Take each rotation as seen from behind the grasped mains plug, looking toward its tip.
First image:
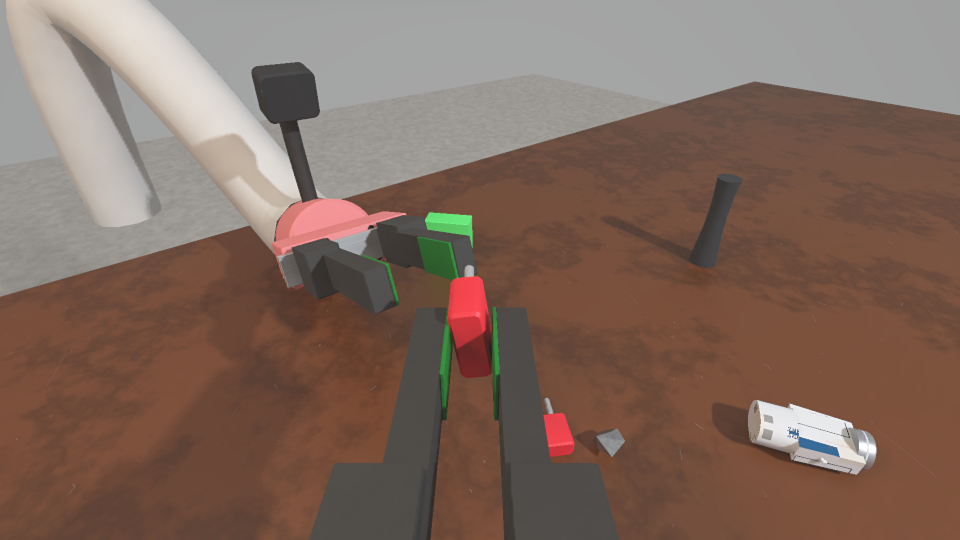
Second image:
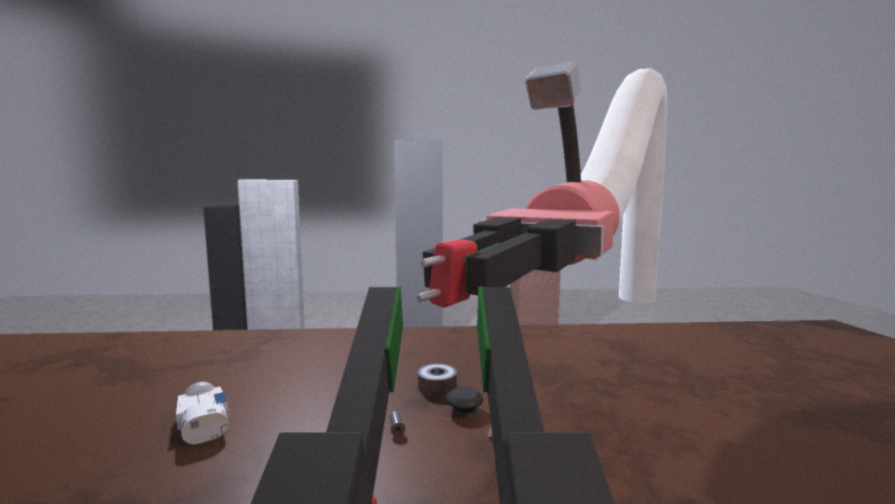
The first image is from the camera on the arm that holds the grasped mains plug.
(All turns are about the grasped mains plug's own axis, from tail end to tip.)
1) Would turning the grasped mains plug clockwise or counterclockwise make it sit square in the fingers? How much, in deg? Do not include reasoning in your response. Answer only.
8 degrees clockwise

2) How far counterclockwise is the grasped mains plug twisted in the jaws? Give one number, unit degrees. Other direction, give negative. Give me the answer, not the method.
+8
